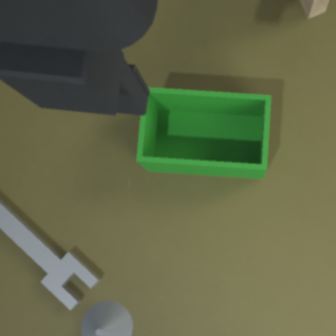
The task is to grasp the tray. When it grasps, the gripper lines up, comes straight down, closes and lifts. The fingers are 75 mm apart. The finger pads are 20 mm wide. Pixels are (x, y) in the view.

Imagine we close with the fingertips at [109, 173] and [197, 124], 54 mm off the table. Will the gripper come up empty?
Yes
